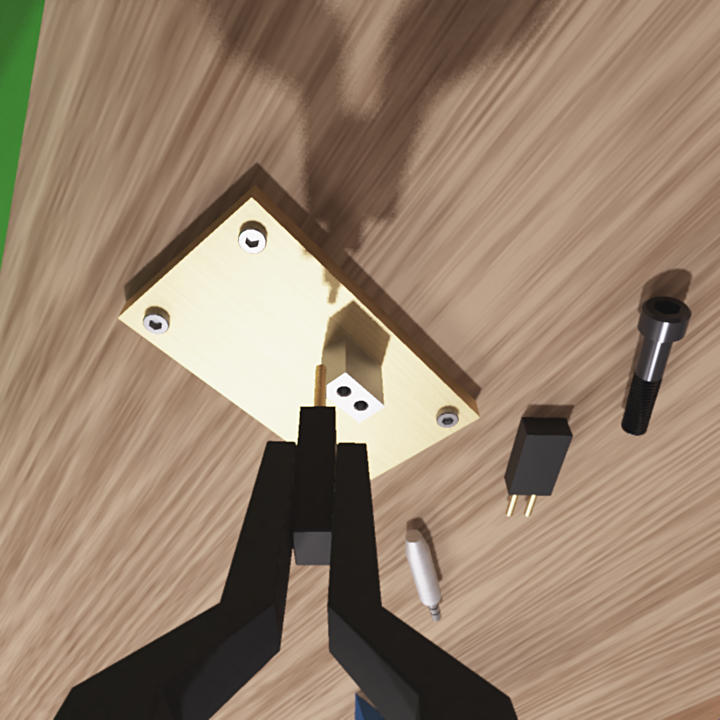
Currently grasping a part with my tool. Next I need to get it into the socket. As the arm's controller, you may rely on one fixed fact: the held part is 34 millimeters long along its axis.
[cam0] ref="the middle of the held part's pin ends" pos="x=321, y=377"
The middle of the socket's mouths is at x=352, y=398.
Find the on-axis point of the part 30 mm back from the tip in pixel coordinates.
x=314, y=523
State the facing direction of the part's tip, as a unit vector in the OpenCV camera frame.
[-0.01, -0.73, 0.69]
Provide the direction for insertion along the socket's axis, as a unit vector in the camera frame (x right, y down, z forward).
[-0.02, -0.63, 0.78]
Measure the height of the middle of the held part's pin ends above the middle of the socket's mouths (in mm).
2.1 mm
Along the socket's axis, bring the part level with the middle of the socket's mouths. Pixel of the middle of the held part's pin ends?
x=321, y=369
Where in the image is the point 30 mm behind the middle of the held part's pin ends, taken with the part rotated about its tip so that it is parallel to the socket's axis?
x=315, y=509
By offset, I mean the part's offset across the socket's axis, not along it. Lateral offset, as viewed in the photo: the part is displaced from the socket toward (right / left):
Left
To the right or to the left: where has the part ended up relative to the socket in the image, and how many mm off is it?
To the left, 6.0 mm
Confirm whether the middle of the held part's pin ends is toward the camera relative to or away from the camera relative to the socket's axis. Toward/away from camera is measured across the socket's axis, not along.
Toward
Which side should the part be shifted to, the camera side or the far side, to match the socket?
The far side, 7.4 mm.
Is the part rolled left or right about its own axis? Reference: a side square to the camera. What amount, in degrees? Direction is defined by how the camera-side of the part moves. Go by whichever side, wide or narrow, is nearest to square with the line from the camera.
Left, 4 deg
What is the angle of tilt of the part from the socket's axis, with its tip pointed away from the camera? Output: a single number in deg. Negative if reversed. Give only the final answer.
-7
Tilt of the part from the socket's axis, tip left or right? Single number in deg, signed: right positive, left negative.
0
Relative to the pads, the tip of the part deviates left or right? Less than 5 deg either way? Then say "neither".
neither
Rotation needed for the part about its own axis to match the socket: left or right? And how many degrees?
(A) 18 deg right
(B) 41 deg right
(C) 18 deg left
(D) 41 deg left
D
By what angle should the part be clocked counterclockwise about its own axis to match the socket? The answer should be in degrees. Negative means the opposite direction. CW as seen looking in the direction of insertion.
+41
